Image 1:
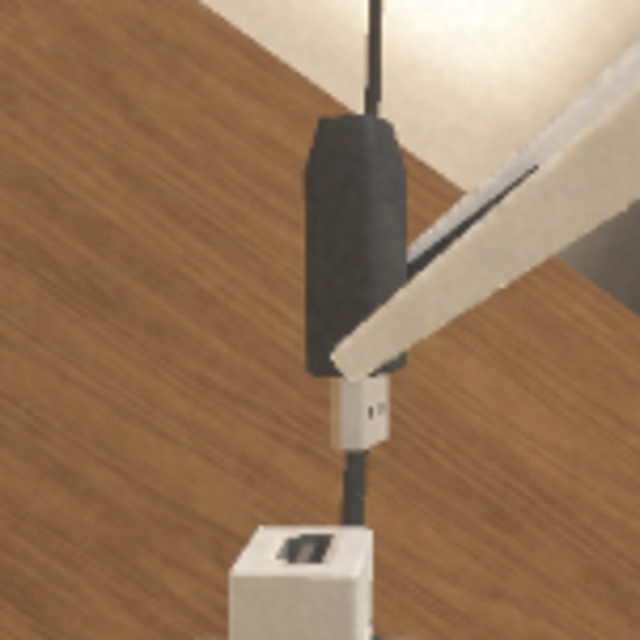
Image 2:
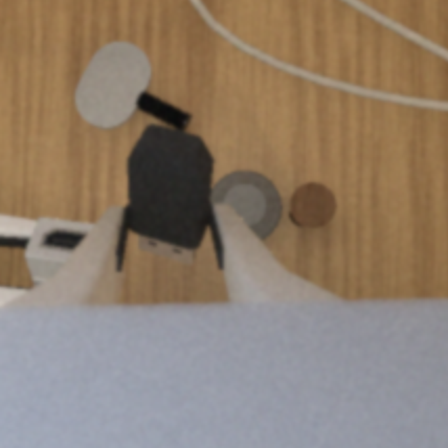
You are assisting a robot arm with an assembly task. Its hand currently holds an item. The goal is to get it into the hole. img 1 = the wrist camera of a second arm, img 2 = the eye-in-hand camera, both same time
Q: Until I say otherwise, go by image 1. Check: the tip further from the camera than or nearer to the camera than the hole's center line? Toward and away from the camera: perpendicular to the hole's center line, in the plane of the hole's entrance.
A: Further
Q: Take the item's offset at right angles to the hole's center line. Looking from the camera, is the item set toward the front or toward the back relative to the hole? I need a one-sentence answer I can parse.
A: It is set toward the back.
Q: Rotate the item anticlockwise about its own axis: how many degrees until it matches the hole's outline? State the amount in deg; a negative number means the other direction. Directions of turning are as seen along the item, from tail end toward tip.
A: 9
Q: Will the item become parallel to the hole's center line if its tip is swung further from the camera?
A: Yes
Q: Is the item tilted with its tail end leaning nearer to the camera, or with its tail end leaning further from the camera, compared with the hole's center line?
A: Further
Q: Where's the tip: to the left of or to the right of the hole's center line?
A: Right
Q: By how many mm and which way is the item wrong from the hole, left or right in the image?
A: 6.3 mm right
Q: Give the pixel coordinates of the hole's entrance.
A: [304, 548]
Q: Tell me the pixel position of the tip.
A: [358, 445]
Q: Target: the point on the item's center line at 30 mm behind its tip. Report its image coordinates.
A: [357, 194]
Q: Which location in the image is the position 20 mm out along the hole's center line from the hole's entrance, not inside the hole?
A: [303, 361]
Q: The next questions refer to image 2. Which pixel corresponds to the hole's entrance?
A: [72, 240]
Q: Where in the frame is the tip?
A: [167, 250]
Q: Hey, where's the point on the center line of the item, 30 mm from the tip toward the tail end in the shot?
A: [170, 167]
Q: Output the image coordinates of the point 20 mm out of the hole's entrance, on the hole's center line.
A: [62, 191]
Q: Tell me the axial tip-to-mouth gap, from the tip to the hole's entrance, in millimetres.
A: 7.3 mm
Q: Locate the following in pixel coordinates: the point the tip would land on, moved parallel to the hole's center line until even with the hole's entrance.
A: [168, 267]
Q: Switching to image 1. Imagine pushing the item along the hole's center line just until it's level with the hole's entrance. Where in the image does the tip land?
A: [358, 503]
